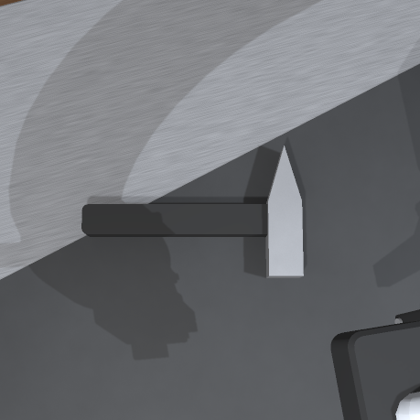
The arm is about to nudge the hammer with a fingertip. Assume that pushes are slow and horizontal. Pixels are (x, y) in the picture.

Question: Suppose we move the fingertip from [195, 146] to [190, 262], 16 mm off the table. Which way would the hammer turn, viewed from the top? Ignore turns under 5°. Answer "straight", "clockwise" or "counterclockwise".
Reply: counterclockwise
